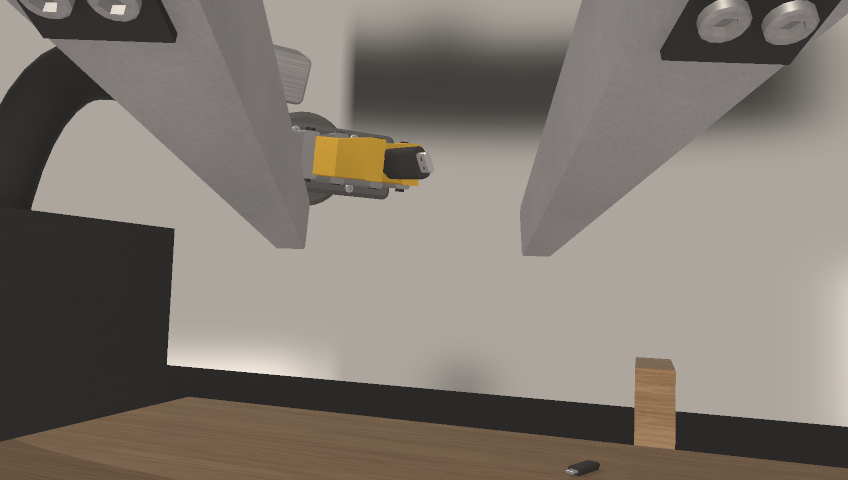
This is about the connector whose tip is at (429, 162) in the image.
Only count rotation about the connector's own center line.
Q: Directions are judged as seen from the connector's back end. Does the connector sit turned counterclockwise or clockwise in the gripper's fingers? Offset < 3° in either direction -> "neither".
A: Clockwise
